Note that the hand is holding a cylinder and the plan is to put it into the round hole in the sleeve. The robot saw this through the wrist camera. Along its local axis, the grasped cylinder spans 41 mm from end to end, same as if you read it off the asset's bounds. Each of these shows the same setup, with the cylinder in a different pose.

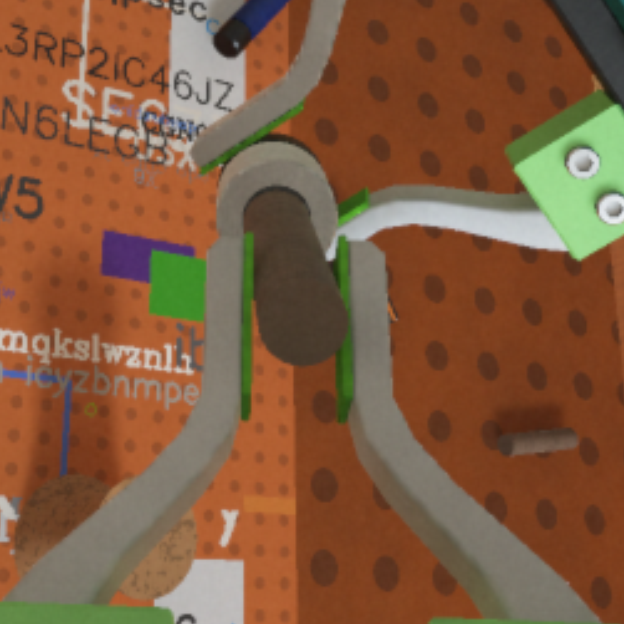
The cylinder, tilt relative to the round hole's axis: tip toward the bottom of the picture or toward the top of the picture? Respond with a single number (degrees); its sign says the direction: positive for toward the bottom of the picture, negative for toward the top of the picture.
0

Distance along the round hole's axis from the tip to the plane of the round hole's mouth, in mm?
Unclear when looking along the axis: about 0 to 13 mm. A look from the side would help.

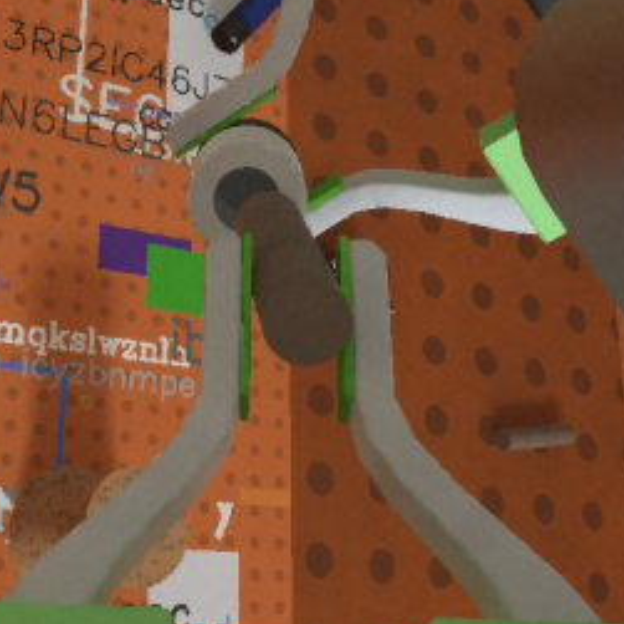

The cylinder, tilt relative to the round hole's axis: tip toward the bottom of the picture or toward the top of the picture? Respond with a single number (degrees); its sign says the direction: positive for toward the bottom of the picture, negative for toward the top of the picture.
0

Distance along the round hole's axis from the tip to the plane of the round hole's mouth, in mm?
Unclear when looking along the axis: about 0 to 16 mm. A look from the side would help.

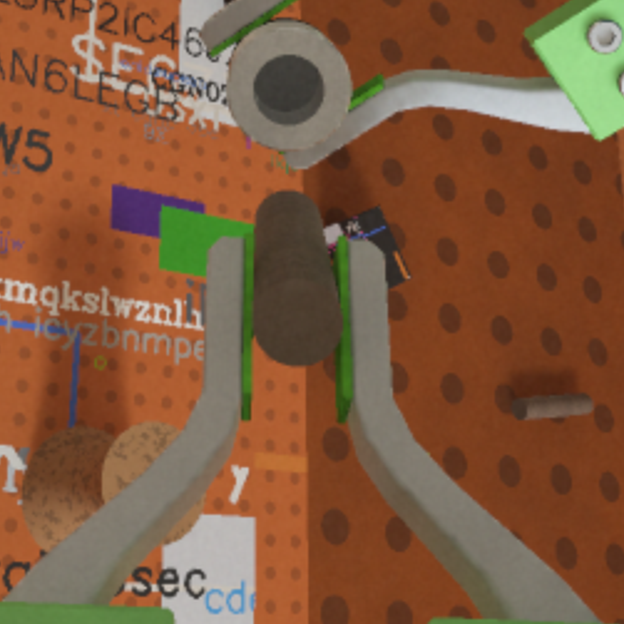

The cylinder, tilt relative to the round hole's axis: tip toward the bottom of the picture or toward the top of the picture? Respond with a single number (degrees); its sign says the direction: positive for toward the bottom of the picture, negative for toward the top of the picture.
-1

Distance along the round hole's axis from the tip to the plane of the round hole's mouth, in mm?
Unclear when looking along the axis: about 0 to 11 mm. A look from the side would help.

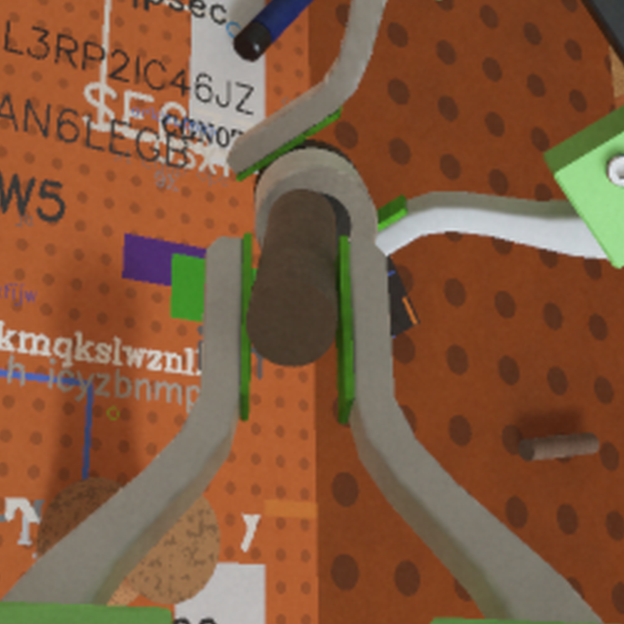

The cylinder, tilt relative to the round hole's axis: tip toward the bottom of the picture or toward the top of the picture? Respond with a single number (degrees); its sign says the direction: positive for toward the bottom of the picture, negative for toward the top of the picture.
-1

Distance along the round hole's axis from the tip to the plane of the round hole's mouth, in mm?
Unclear when looking along the axis: about 0 to 13 mm. A look from the side would help.

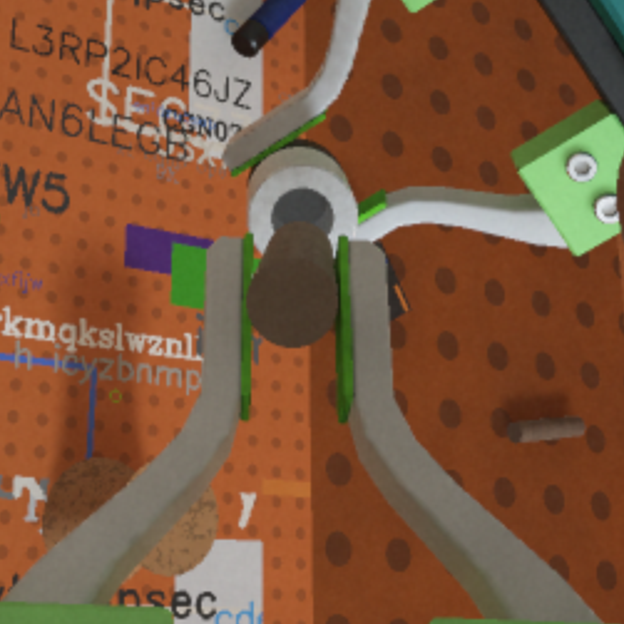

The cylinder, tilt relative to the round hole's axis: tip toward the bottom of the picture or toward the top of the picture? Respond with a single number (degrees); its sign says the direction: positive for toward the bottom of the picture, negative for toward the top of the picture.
9

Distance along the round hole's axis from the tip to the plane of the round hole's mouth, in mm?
Unclear when looking along the axis: about 13 to 31 mm. A look from the side would help.

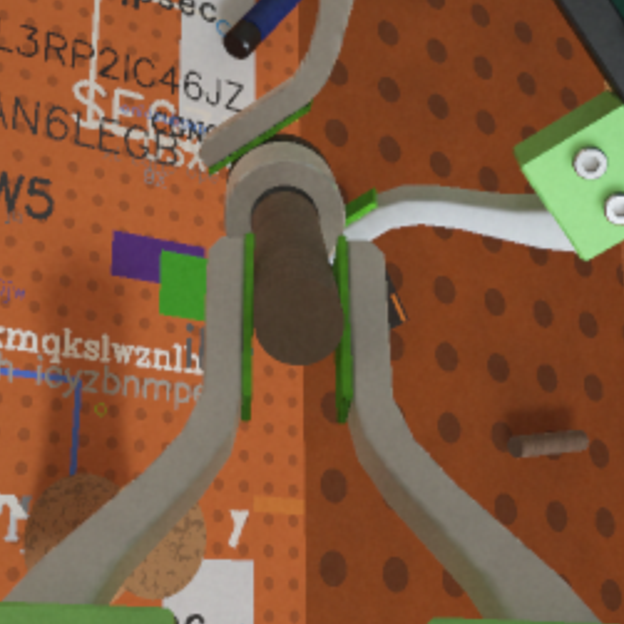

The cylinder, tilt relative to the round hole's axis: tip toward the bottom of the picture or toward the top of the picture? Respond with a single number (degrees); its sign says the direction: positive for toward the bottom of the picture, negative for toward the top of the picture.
0

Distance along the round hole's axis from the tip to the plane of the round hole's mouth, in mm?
Unclear when looking along the axis: about 0 to 14 mm. A look from the side would help.

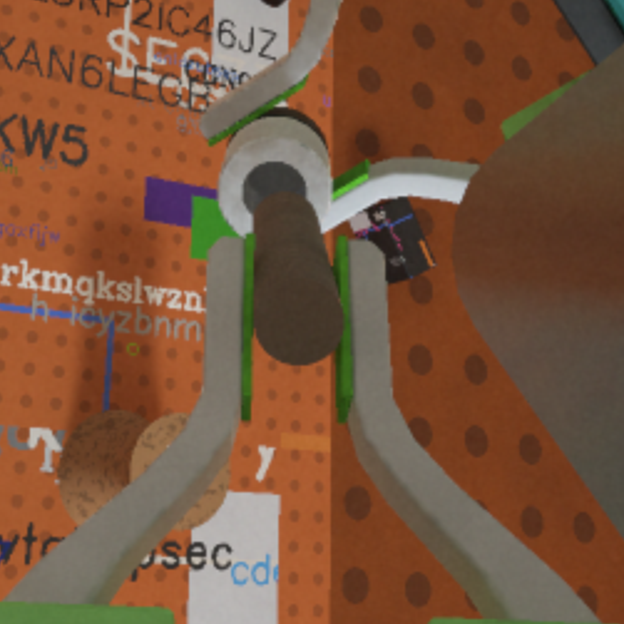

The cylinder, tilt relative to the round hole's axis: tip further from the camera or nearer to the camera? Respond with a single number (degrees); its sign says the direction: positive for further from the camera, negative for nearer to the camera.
4
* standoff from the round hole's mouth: 12 mm

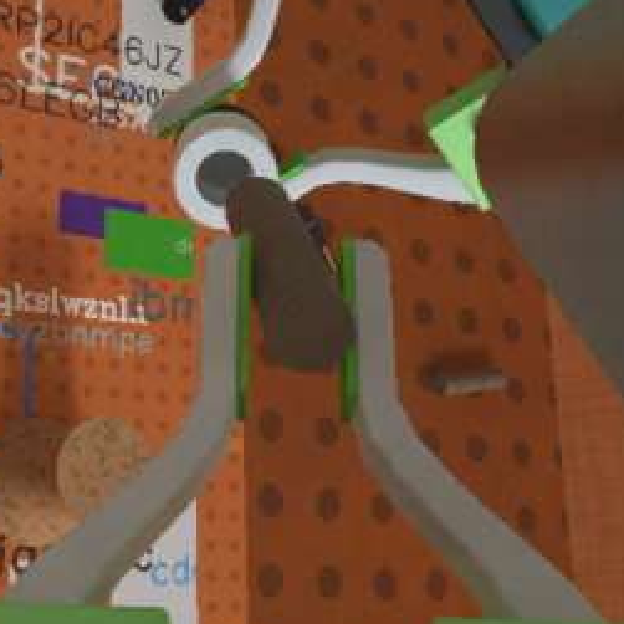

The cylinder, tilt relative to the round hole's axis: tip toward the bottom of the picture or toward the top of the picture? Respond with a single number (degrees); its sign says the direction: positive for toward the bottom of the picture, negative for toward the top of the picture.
-2

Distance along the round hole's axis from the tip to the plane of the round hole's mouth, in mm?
Unclear when looking along the axis: about 21 to 40 mm. A look from the side would help.
